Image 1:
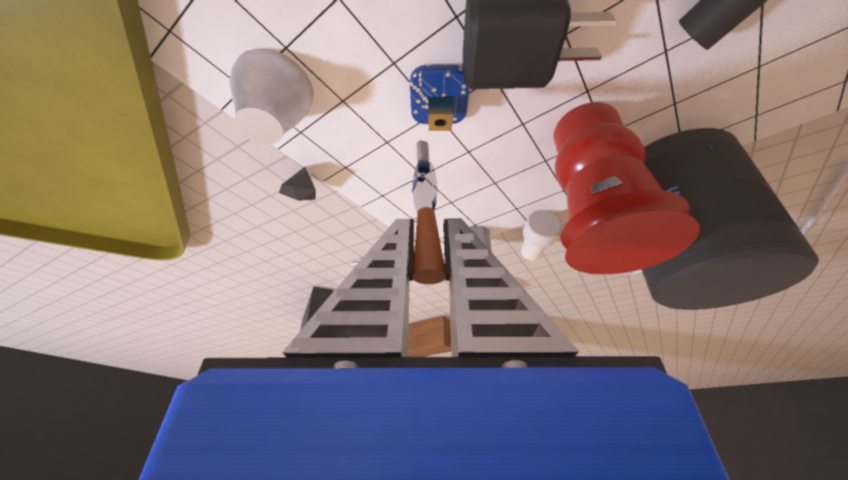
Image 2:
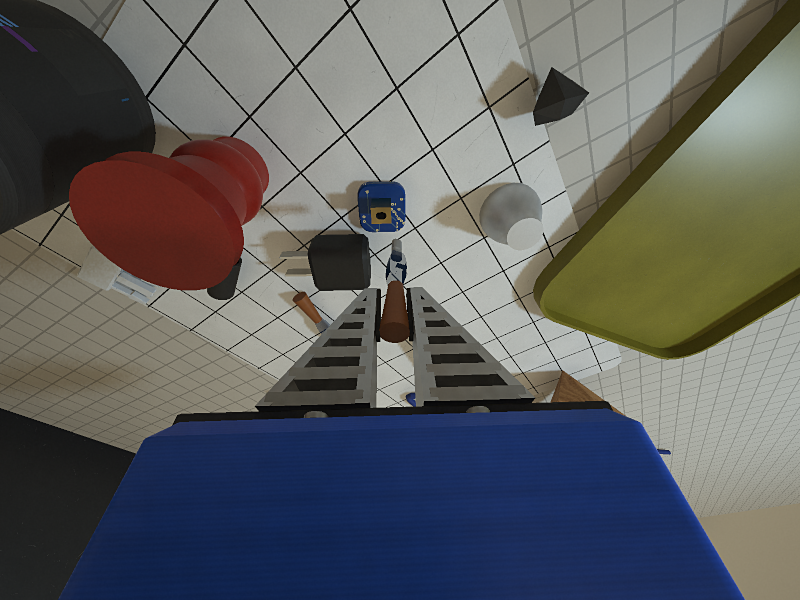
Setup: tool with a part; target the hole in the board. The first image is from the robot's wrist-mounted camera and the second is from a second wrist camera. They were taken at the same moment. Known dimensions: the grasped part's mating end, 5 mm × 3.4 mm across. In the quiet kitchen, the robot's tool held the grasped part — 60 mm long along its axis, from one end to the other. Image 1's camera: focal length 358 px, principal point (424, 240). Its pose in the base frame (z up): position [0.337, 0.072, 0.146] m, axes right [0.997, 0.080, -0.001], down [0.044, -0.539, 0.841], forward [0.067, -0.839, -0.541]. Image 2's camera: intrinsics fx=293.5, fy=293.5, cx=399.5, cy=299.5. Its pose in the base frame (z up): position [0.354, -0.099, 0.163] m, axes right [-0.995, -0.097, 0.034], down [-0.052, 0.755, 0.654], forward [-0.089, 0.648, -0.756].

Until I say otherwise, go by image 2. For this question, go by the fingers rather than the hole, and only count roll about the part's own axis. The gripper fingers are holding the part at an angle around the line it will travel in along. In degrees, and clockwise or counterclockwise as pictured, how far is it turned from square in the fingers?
20 degrees, clockwise
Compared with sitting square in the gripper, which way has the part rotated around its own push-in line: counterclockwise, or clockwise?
It has rotated clockwise, by 20 degrees.
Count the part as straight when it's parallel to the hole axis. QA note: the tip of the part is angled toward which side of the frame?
Right
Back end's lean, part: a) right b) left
b
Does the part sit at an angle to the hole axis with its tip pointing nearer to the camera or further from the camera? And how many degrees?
0 degrees
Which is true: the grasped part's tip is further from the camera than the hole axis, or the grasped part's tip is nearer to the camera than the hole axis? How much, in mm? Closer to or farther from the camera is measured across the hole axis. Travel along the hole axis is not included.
further, 5.0 mm
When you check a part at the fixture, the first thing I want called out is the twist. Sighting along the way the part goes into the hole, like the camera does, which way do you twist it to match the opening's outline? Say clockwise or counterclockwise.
counterclockwise
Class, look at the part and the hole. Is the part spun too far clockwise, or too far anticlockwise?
clockwise
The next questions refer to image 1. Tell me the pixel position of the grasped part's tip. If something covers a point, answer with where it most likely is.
(422, 143)
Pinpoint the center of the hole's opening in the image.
(440, 122)
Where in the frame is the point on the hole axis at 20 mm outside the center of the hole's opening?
(441, 155)
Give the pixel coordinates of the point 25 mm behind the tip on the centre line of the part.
(424, 191)
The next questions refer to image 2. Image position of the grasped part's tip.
(396, 242)
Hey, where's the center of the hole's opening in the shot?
(381, 215)
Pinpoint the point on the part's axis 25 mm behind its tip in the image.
(396, 272)
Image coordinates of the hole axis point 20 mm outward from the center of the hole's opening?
(380, 234)
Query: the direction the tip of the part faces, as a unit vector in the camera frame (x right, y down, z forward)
[0.01, -0.66, 0.75]
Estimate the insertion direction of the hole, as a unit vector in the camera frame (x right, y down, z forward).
[-0.03, -0.65, 0.76]
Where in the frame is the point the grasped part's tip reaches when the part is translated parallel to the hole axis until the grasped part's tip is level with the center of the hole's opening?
(396, 224)
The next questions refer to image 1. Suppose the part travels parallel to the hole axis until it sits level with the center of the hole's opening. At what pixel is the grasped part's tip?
(422, 113)
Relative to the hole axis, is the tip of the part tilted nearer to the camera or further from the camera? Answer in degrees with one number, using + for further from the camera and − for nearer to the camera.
0
